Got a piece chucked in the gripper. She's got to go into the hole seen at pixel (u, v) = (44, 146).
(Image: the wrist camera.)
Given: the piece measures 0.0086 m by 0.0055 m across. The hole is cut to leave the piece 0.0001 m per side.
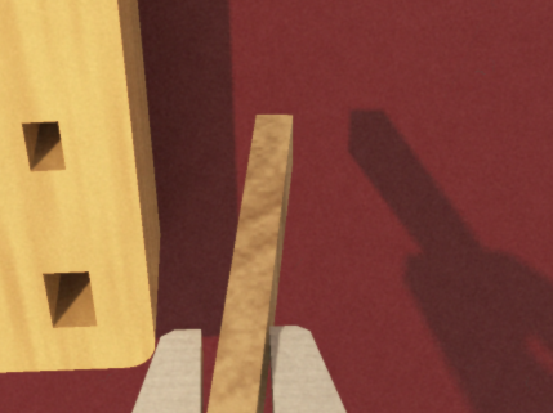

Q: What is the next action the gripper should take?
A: Swing the piece's rear end 7° right, pivoting on its leading end. Shift the piece 0.036 m left and 0.005 m farther from the camera. Then slide it straight in.
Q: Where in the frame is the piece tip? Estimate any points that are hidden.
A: (274, 137)
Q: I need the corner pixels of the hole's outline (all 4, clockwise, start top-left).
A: (21, 122), (58, 121), (66, 169), (30, 171)
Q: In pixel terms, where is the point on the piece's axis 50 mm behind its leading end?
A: (244, 356)
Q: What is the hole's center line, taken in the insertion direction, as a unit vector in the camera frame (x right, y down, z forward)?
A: [0.01, -0.70, 0.72]
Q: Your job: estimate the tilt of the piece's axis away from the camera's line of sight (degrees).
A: 32°
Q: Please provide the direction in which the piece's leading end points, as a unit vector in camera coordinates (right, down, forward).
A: [0.13, -0.70, 0.71]
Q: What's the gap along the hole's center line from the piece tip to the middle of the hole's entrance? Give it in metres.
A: 0.002 m
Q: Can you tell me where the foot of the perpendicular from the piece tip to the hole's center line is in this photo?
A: (42, 152)
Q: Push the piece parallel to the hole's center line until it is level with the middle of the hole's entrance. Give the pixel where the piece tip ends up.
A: (274, 131)
